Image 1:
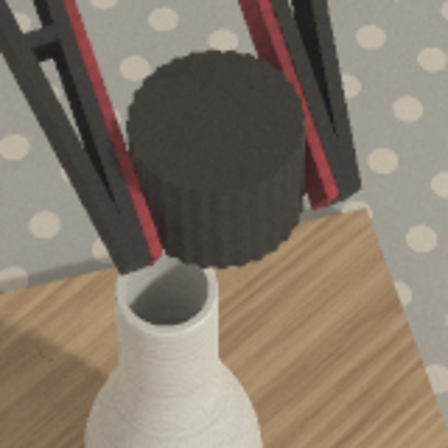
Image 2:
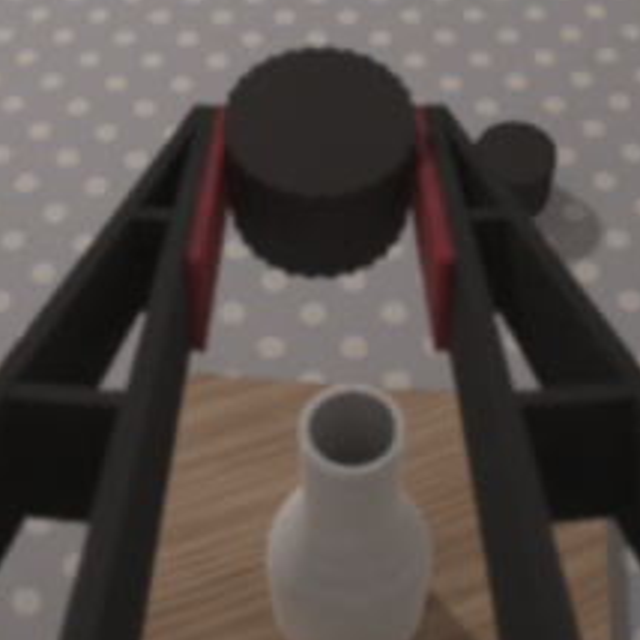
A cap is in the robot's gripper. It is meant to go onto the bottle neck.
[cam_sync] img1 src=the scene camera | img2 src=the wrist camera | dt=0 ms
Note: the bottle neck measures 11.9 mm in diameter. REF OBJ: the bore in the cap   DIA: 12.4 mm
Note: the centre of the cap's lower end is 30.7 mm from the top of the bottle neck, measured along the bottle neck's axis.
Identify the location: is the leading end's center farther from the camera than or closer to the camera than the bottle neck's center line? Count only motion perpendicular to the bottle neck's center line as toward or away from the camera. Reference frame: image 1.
closer
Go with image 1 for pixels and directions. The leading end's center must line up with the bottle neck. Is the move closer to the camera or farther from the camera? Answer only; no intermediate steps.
farther
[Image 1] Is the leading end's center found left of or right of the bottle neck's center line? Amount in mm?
right, 5.9 mm
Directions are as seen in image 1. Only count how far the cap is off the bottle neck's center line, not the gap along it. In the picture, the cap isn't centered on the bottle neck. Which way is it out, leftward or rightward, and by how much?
Rightward, 5.9 mm
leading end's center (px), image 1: (219, 197)
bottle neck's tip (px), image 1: (166, 288)
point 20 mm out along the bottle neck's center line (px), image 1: (162, 196)
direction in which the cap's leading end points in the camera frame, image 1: [0.01, 0.55, 0.83]
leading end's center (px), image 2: (319, 204)
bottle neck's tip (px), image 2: (352, 428)
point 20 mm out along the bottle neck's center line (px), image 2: (354, 338)
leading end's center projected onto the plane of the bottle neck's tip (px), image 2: (323, 364)
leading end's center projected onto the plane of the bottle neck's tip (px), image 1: (219, 341)
